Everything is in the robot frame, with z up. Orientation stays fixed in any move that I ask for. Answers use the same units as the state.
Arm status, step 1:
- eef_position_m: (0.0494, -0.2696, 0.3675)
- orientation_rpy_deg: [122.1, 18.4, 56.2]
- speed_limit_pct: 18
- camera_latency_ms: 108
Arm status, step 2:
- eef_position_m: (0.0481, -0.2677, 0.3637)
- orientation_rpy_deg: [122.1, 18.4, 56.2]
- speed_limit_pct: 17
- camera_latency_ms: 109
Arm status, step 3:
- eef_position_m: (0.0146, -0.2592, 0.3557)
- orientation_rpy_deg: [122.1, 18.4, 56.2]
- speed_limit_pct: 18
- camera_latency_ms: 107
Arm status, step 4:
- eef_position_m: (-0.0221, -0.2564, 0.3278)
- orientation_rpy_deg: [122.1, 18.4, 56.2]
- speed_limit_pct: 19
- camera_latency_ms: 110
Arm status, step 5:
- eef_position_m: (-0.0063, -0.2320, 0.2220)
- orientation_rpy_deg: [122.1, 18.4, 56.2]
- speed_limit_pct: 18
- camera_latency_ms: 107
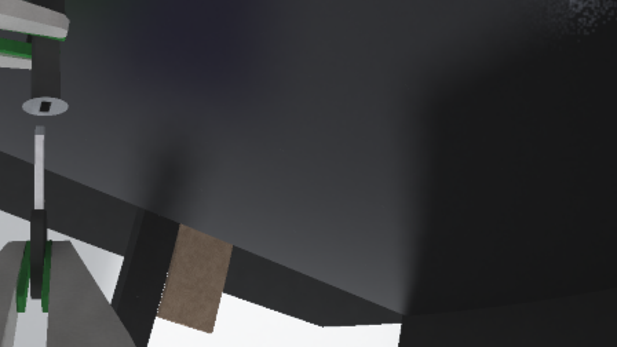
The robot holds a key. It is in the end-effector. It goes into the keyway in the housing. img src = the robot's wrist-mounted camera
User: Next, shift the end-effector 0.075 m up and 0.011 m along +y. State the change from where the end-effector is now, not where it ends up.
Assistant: (0.0000, 0.0110, 0.0750)
